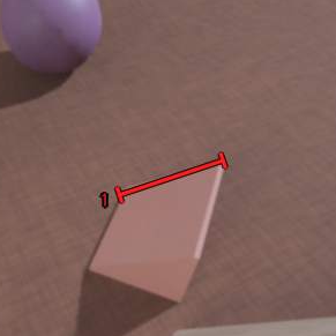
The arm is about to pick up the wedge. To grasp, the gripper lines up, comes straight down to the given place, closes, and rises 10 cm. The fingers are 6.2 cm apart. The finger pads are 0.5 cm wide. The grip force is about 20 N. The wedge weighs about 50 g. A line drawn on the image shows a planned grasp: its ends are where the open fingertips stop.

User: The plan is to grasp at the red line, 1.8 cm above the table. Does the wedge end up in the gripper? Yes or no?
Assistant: No
